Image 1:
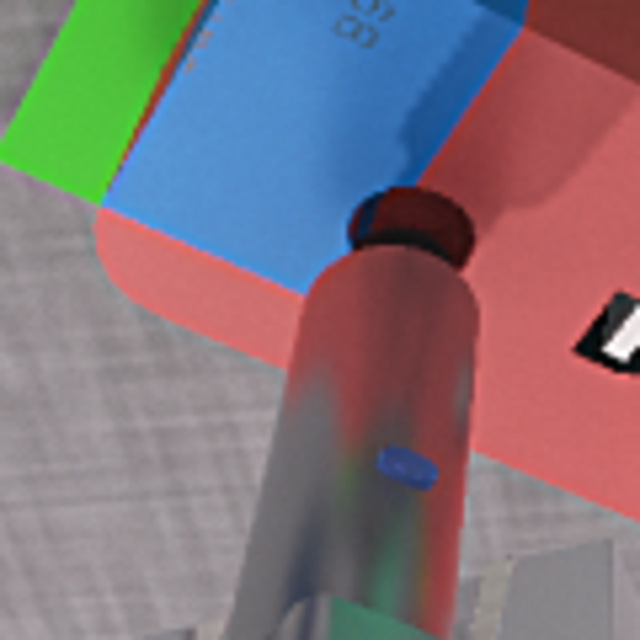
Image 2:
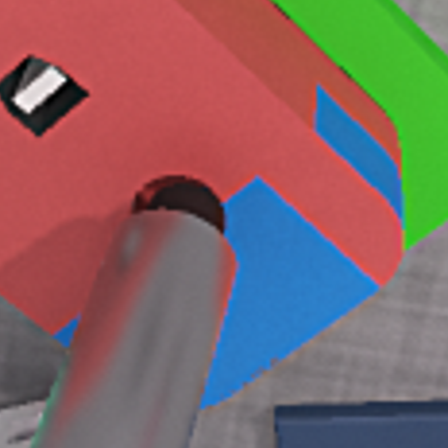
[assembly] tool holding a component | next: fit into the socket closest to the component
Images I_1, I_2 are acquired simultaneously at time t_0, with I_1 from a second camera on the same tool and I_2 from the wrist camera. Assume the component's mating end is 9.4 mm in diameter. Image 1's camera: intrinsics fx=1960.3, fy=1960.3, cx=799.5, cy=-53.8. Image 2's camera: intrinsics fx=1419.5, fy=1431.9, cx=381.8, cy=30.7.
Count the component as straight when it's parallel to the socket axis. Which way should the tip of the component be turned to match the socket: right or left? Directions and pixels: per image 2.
Left

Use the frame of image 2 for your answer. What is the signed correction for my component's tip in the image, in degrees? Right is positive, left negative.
-5°

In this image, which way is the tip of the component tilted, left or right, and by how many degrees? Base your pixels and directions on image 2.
Right, 5 degrees

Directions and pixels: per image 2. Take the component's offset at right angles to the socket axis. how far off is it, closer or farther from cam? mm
closer, 2.0 mm

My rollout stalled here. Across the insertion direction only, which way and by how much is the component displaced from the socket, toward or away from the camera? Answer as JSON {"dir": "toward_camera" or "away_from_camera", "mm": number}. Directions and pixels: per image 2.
{"dir": "toward_camera", "mm": 2.0}

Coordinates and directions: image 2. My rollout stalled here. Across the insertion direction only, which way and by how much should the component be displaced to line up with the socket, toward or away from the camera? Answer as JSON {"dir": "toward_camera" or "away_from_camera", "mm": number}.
{"dir": "away_from_camera", "mm": 2.0}

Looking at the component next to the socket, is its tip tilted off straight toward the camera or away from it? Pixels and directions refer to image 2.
Its tip is tilted off toward the camera.

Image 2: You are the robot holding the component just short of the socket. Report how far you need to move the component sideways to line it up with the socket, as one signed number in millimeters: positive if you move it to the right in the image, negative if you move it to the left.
-1.1 mm

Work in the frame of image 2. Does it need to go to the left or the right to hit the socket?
left

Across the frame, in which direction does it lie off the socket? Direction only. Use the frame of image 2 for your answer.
right
